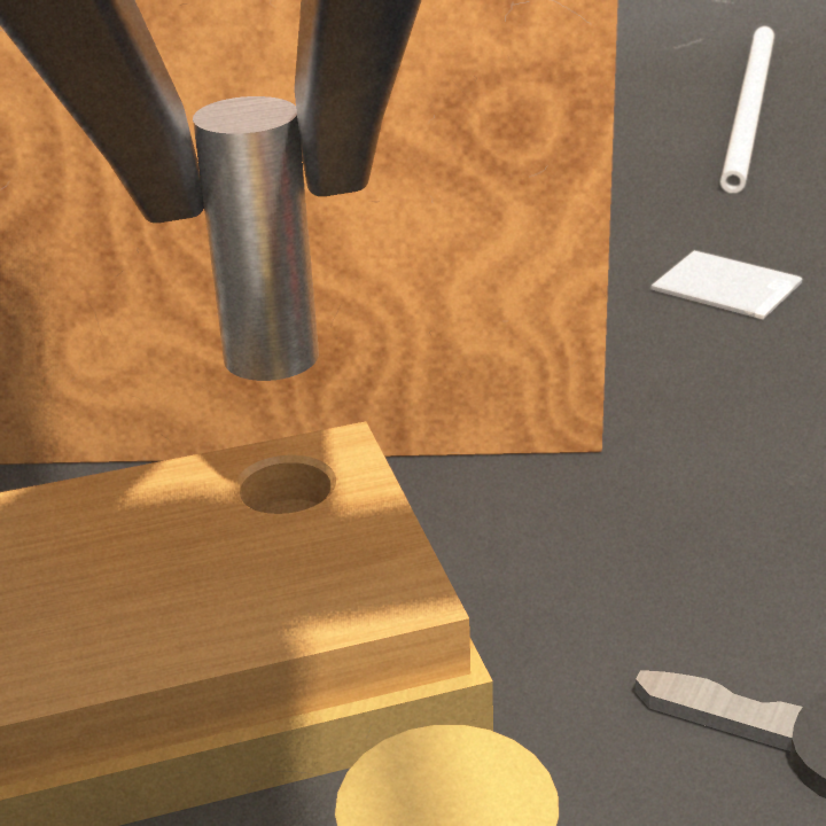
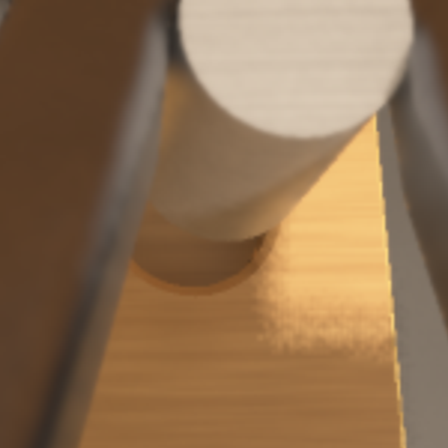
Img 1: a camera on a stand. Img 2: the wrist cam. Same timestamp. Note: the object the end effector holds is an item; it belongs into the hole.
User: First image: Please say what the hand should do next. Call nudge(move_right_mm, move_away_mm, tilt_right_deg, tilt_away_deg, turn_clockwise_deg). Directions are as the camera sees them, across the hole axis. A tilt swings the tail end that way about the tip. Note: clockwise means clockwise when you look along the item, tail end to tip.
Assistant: nudge(0.0, 0.0, 0, 0, 0)
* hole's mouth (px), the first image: (285, 483)
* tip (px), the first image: (271, 356)
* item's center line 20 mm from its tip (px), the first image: (258, 235)
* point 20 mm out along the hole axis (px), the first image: (273, 375)
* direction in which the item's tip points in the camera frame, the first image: [0.04, 0.85, 0.53]
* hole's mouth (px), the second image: (190, 202)
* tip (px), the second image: (222, 149)
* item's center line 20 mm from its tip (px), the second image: (256, 90)
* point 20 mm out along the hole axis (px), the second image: (217, 157)
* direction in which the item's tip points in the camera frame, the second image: [-0.01, 0.39, 0.92]
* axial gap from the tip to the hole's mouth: 23.3 mm
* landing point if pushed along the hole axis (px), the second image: (190, 202)
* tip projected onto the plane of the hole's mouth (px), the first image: (284, 483)
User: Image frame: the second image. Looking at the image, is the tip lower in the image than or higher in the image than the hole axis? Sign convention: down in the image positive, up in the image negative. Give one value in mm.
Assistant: 0.0
